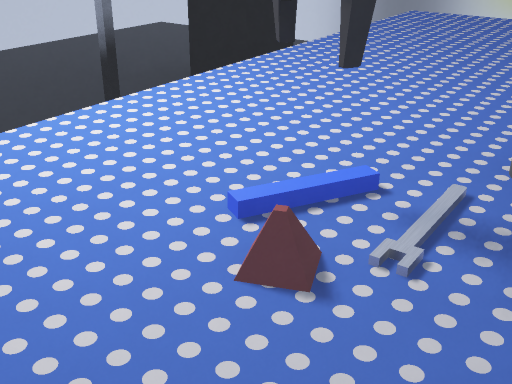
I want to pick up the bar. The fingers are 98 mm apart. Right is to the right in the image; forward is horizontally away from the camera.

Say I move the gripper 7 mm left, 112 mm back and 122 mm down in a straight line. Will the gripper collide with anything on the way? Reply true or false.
false
